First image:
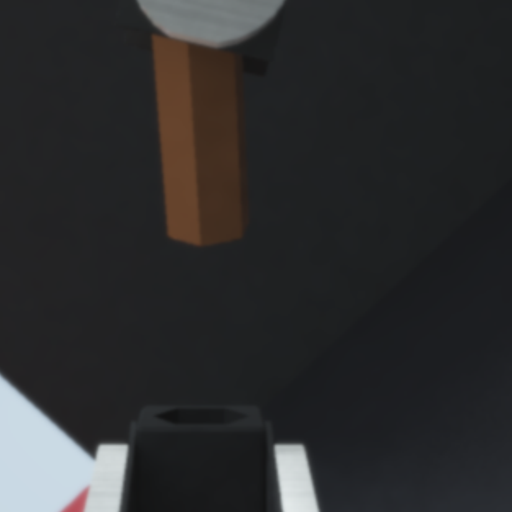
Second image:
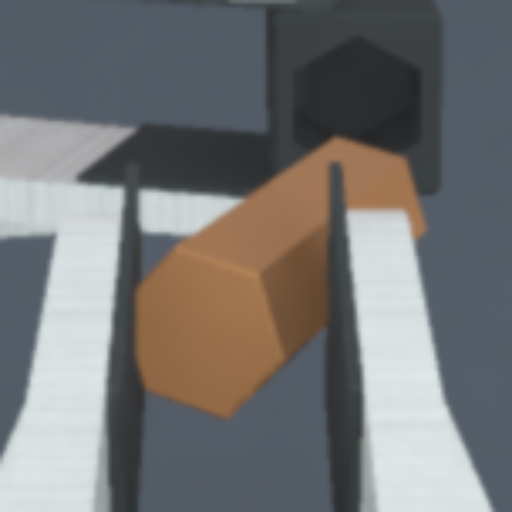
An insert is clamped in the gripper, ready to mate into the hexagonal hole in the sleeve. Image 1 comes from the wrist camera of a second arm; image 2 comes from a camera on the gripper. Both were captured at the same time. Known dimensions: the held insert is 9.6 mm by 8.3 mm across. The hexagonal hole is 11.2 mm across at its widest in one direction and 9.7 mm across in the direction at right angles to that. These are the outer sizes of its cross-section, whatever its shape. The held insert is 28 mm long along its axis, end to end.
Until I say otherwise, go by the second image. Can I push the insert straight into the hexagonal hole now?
Not yet. Tilt the insert's back end 19.5° right and 7.9° away from the camera, pivoting on its leading end. Twist it 18.0° clockwise, as seen from its back end. Move the insert 1 mm right and 1 mm towards the camera. Then push it straight in.
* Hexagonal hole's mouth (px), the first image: (201, 415)
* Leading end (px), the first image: (209, 230)
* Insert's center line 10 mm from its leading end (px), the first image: (204, 144)
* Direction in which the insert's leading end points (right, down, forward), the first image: [0.06, 0.90, 0.43]
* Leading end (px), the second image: (357, 206)
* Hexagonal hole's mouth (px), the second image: (357, 106)
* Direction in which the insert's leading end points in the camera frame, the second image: [0.34, -0.11, 0.93]
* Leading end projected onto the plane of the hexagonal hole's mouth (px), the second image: (340, 118)
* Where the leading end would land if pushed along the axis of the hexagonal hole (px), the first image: (209, 418)
